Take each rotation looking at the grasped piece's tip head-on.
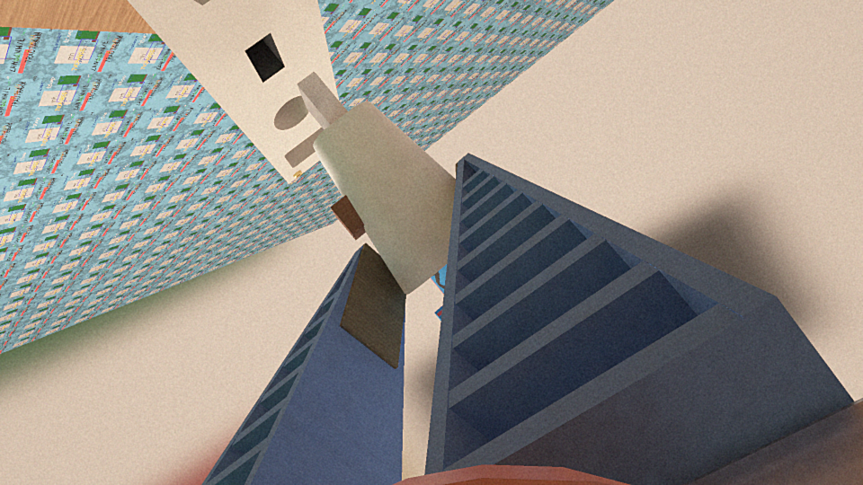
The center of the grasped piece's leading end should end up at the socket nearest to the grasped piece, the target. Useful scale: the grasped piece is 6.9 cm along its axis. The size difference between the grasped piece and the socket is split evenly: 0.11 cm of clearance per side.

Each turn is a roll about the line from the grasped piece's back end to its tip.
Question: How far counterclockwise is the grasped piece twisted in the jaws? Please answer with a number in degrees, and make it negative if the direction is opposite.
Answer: +27.9
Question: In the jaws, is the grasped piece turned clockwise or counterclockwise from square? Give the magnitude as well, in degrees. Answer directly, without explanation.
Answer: counterclockwise, 27.9°
